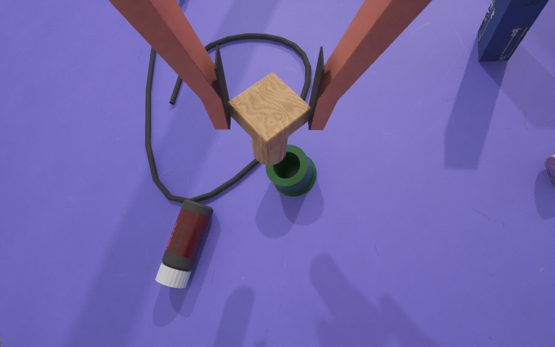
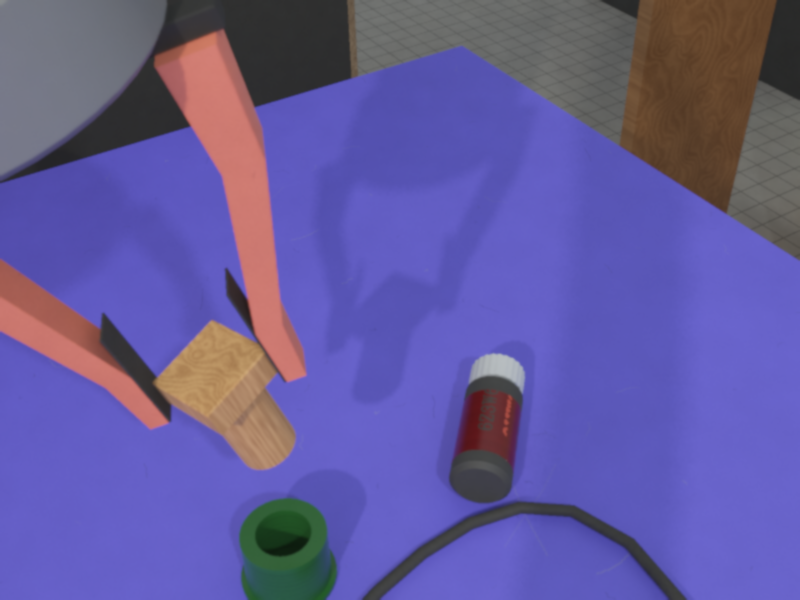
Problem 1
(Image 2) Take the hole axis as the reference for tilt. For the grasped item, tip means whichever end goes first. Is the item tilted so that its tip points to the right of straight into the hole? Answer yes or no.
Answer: yes
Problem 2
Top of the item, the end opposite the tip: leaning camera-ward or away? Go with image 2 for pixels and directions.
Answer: Camera-ward
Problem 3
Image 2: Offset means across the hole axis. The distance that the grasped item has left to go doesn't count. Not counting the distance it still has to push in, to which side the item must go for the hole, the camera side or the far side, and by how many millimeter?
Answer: To the camera side, 4.4 mm.
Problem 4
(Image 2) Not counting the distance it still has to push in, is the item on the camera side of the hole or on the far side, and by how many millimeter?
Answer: On the far side, 4.4 mm.
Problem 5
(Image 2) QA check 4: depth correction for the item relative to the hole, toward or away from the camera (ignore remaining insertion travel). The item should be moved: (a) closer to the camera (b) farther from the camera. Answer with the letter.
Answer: a
